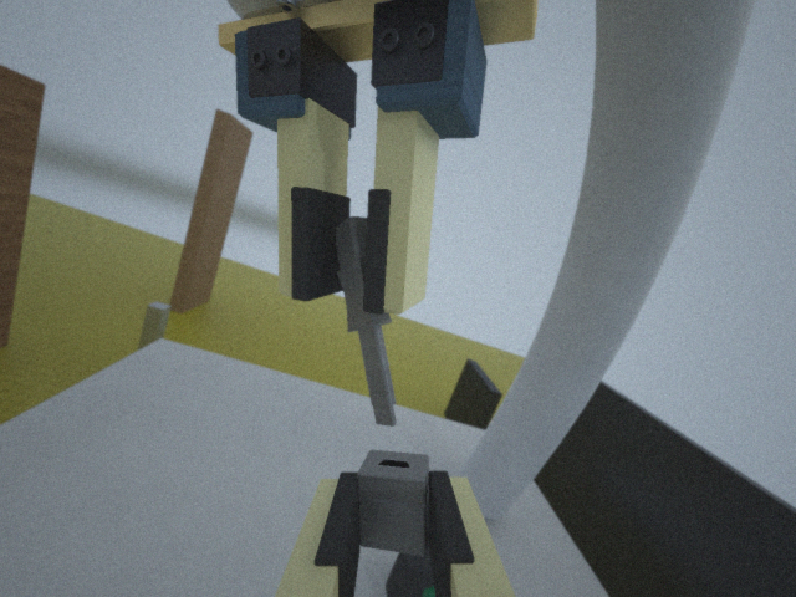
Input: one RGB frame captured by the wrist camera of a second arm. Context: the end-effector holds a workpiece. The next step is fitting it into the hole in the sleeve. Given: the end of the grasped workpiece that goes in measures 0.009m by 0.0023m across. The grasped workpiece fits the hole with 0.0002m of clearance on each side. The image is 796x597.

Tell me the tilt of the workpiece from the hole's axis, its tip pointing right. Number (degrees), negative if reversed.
9.5
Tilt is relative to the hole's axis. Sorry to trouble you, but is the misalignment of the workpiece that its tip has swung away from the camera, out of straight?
No
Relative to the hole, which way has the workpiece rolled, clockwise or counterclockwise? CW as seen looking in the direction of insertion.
clockwise
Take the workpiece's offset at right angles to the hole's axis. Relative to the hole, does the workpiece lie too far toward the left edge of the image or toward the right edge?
It lies too far toward the left edge.
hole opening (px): [394, 463]
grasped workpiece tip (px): [387, 424]
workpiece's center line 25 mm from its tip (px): [371, 342]
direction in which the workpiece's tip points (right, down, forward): [0.20, 0.97, -0.13]
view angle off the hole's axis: 57.3°
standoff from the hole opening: 12.5 mm
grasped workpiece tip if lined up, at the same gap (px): [393, 424]
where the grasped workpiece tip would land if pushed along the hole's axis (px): [388, 463]
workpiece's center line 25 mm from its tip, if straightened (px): [384, 343]
